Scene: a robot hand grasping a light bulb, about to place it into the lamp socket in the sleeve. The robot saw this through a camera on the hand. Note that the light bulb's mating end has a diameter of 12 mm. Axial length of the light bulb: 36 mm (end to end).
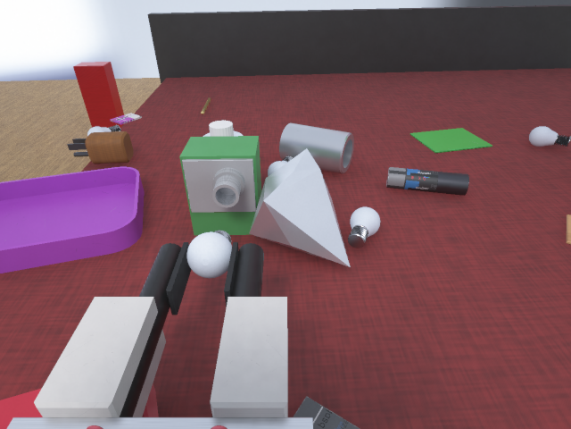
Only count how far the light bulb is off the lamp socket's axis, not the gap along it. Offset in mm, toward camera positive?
-1.4 mm
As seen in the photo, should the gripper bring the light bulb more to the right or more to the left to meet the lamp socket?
It should bring it more to the left.
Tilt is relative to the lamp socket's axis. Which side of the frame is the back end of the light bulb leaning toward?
Left
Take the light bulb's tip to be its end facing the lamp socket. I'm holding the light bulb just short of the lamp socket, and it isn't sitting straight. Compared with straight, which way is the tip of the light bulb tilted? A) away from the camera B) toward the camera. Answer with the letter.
A
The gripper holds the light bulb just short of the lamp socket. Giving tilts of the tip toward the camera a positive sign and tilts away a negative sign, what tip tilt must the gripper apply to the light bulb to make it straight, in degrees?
+21°
